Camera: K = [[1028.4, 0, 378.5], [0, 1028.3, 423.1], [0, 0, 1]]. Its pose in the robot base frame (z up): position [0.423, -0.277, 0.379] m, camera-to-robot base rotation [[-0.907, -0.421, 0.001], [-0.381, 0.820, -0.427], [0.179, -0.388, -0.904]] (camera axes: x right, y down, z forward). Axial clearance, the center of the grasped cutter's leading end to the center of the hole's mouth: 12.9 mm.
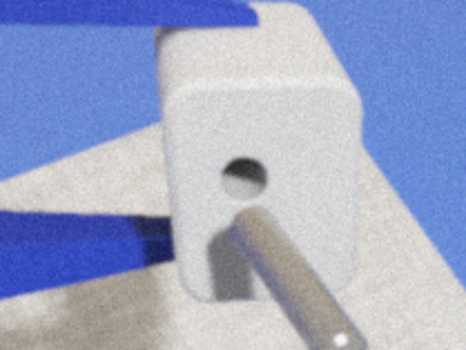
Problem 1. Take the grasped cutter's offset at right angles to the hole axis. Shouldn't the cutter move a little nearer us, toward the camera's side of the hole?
Yes

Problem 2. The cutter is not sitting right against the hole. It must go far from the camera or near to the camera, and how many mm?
Near to the camera, by 1.9 mm.

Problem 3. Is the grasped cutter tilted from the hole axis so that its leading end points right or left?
Left

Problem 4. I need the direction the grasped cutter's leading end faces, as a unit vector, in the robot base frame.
[0.67, -0.62, -0.40]

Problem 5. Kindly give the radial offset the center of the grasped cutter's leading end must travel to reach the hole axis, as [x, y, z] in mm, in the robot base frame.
[0.2, -1.1, 1.7]

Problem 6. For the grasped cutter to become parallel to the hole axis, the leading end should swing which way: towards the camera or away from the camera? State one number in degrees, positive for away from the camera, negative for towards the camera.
11

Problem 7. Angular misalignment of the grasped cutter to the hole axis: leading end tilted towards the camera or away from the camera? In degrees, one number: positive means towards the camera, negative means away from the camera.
11

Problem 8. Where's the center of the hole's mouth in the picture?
(244, 181)

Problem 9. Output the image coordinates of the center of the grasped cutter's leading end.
(250, 223)

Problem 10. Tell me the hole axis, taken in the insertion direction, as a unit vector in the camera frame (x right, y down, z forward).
[-0.21, -0.58, 0.79]

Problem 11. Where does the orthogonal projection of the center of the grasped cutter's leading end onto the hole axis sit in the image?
(252, 211)

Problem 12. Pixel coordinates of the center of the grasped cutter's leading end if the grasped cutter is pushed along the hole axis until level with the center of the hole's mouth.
(242, 191)

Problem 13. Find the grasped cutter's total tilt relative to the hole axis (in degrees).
17°
